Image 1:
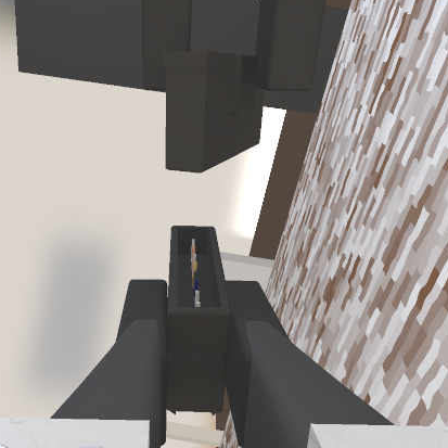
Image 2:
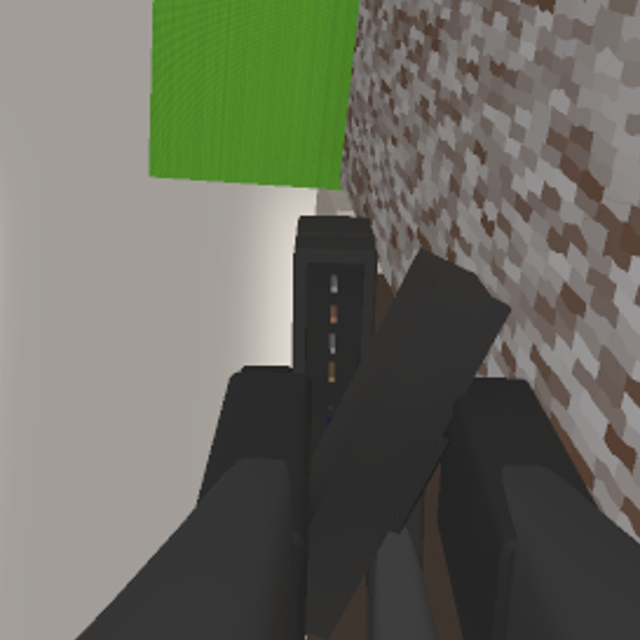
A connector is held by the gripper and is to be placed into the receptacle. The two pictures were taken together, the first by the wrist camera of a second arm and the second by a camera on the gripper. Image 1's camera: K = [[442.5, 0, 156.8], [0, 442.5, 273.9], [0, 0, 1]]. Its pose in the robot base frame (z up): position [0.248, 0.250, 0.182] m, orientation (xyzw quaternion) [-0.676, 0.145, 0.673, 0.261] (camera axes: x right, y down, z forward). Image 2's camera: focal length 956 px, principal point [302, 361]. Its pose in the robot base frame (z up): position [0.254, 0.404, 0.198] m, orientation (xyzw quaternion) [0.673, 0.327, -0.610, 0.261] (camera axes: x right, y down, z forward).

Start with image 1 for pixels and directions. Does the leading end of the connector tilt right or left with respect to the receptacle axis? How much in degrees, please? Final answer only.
0°

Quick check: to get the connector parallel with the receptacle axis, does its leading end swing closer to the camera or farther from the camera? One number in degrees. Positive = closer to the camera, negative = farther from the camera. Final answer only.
-2

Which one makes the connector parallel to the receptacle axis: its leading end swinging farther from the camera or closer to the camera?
farther

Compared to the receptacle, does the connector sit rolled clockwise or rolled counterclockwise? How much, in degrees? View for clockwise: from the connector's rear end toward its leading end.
24° clockwise

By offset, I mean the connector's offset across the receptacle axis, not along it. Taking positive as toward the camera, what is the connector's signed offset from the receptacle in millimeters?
-7.7 mm

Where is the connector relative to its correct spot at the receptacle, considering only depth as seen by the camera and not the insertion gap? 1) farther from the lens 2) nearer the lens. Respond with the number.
1

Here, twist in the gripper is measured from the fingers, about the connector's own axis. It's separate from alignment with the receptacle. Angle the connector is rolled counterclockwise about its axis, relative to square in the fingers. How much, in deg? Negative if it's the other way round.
-24
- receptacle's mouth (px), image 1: [195, 260]
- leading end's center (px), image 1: [219, 155]
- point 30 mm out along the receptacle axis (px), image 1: [202, 106]
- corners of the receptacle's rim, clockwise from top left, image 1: [178, 227], [208, 228], [221, 307], [177, 306]
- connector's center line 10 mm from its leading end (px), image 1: [222, 101]
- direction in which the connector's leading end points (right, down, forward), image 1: [0.00, 0.91, 0.42]
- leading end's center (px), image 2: [371, 404]
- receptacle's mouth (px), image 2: [331, 397]
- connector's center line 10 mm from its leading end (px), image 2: [376, 438]
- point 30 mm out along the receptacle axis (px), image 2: [333, 504]
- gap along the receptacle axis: 20.0 mm
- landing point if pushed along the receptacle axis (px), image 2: [364, 346]
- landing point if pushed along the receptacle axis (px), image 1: [213, 246]

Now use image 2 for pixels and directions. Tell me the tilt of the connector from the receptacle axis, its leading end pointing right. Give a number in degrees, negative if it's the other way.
0
